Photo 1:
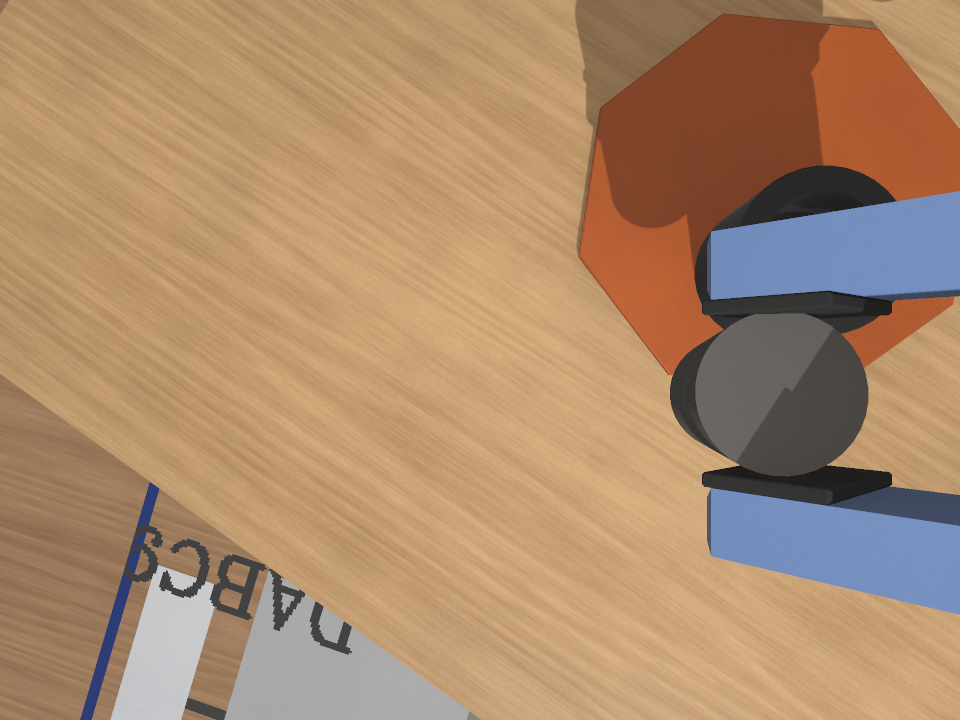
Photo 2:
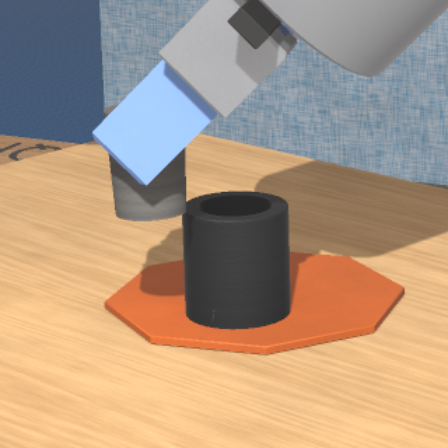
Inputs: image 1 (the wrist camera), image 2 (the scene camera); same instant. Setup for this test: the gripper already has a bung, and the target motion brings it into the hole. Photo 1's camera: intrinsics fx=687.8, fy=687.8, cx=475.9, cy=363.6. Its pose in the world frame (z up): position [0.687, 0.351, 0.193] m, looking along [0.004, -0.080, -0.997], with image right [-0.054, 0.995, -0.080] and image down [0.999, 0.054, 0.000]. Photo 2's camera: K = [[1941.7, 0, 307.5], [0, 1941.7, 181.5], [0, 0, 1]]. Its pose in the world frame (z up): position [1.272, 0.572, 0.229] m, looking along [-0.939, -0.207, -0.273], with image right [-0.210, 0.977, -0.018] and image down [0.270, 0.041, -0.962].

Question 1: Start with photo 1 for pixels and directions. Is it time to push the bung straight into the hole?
Not yet. Tilt the bung's back end 3° toward the bottom of the picture, pivoting on its leading end. Move the bung 26.1 mm toward the top of the picture and 26.7 mm away from the viewer. Then push it straight in.
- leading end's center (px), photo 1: (726, 393)
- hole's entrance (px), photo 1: (824, 250)
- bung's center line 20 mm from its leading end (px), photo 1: (754, 393)
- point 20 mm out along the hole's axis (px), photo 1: (870, 232)
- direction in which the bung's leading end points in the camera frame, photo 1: [0.12, 0.05, 0.99]
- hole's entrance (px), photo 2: (235, 205)
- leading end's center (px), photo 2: (151, 212)
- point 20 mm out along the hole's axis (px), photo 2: (233, 148)
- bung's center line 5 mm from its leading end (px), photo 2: (150, 197)
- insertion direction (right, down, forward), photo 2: [0.02, 0.96, 0.27]
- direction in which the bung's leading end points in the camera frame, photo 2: [0.05, 0.97, 0.22]
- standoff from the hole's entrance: 6.0 mm
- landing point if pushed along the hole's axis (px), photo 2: (151, 230)
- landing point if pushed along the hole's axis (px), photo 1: (719, 392)
